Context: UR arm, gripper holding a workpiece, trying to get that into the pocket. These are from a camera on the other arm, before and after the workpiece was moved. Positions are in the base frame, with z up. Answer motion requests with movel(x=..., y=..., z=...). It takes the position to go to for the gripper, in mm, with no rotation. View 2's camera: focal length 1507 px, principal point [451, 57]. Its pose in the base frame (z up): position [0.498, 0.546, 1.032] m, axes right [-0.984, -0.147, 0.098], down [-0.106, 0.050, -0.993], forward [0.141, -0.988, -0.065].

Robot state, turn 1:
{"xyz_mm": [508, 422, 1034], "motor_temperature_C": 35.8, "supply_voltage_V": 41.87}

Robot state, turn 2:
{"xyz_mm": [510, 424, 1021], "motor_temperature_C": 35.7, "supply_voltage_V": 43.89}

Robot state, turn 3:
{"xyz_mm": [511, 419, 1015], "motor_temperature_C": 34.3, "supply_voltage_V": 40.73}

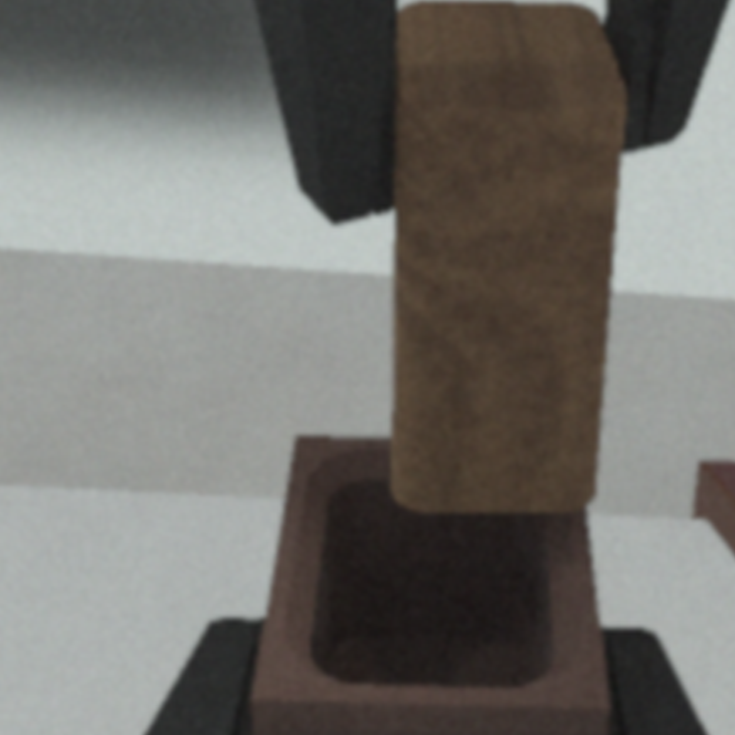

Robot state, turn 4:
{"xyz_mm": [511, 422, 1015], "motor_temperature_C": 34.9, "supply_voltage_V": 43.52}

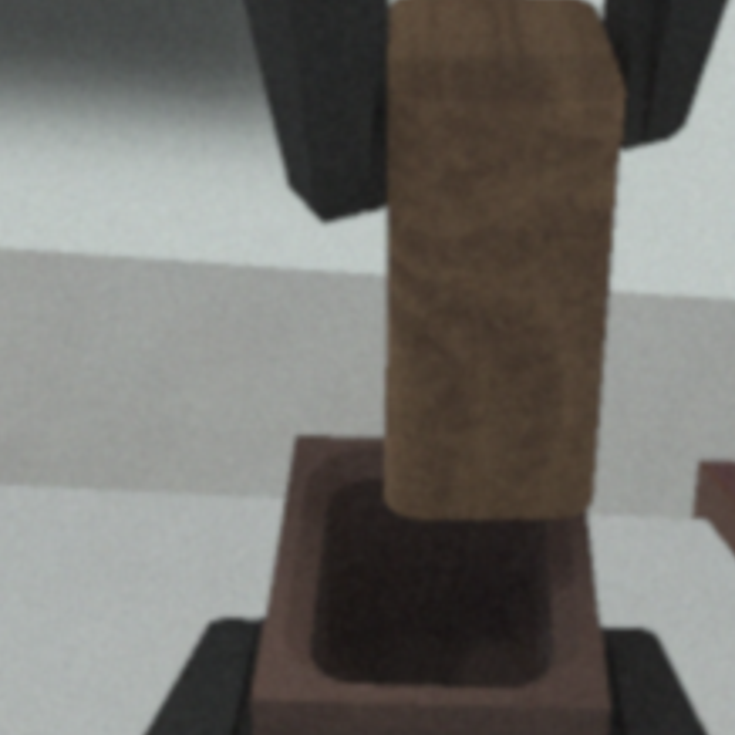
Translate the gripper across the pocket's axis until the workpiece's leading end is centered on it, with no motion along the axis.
movel(x=513, y=432, z=1011)
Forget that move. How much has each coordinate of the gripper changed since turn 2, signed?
[1, -2, -6]
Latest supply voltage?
43.52 V
